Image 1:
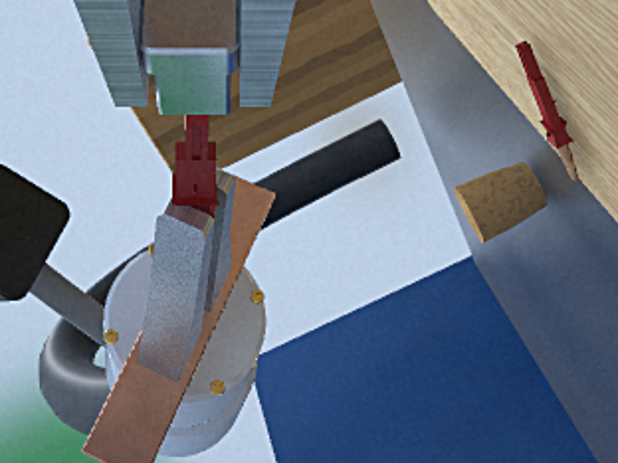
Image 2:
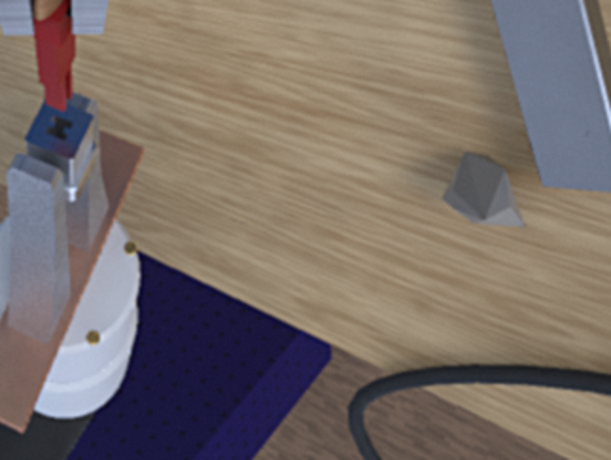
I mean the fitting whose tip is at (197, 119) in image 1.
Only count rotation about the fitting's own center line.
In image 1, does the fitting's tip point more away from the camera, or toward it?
toward
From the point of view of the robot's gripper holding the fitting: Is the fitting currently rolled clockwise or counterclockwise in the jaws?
clockwise
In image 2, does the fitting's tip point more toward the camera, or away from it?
away
